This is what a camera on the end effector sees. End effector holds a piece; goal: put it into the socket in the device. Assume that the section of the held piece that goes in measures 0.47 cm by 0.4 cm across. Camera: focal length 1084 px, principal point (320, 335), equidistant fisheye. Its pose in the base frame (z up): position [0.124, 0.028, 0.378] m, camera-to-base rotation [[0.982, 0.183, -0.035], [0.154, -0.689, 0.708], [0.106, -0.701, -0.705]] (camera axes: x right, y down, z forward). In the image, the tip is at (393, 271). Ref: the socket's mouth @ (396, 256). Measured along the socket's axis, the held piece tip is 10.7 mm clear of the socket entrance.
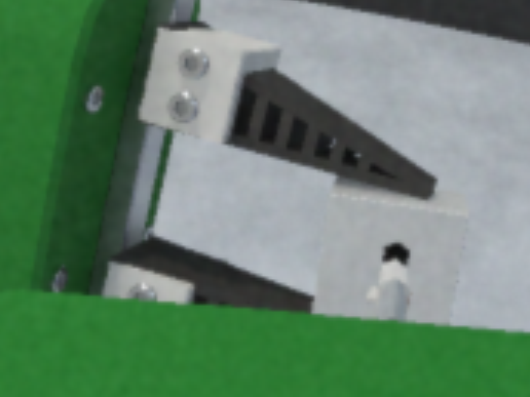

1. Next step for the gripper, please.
It's lined up and straight, so push it straight in.

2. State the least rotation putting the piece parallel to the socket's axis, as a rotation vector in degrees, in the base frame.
[0, 0, 0]

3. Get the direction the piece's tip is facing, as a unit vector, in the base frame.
[-0.01, 0.90, -0.43]

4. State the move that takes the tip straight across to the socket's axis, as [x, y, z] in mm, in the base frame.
[0.1, 0.0, 0.0]

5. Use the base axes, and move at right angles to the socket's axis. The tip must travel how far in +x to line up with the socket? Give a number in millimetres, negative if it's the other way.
0.1
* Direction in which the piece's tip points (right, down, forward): [0.09, -0.32, 0.94]
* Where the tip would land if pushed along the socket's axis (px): (395, 255)
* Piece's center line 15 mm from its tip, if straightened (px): (390, 298)
